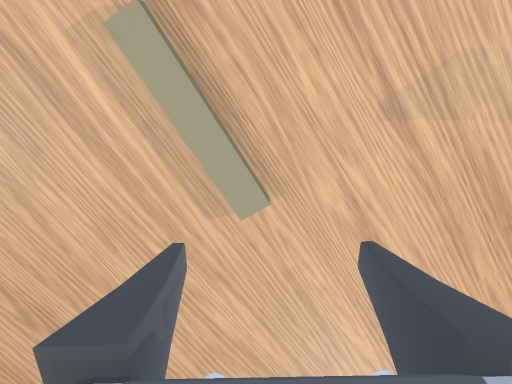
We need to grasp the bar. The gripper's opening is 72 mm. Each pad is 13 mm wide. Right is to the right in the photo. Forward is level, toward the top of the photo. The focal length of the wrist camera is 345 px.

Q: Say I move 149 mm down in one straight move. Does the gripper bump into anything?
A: Yes

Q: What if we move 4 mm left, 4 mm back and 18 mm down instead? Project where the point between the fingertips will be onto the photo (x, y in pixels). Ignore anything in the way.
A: (261, 241)
